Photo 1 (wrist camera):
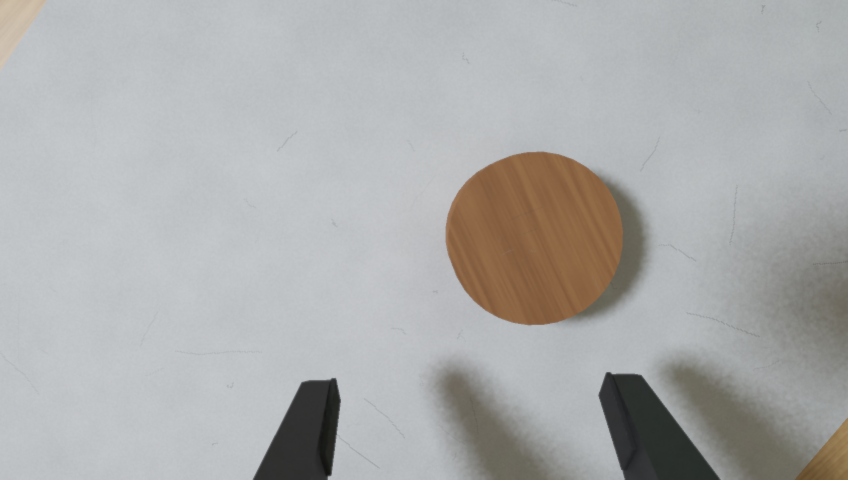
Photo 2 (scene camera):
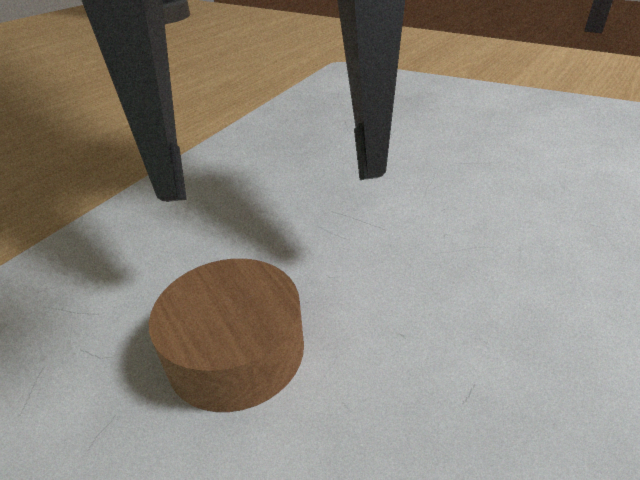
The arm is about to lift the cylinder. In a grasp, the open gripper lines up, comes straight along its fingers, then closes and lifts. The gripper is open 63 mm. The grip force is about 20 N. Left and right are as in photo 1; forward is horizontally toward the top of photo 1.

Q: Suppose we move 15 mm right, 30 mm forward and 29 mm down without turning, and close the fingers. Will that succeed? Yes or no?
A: Yes

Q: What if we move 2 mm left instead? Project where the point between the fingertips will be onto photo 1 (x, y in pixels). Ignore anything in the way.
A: [461, 386]

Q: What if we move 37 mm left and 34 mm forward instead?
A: [312, 246]

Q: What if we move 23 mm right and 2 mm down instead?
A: [563, 383]

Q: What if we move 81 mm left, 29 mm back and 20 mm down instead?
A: [175, 459]

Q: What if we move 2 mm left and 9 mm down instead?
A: [460, 374]
